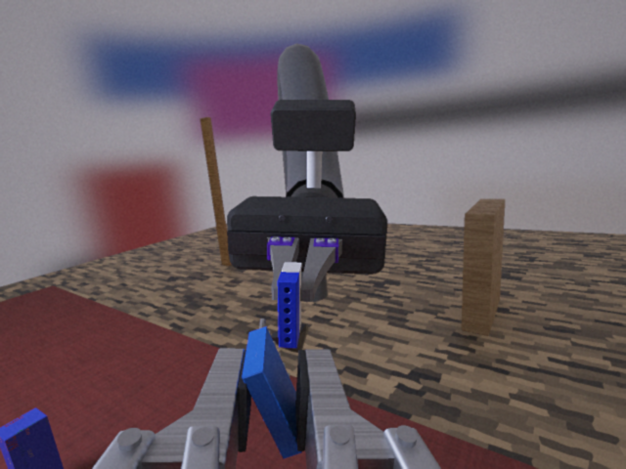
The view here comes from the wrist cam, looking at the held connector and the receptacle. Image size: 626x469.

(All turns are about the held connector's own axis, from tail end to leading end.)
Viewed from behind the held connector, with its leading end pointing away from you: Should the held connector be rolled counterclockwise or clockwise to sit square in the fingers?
Clockwise
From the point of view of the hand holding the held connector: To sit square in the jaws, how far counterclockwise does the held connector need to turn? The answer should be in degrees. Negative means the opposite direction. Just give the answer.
-23
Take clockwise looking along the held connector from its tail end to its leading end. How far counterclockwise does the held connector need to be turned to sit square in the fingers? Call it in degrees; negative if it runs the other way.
-23
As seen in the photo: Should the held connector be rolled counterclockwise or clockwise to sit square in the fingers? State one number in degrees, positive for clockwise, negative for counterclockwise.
23
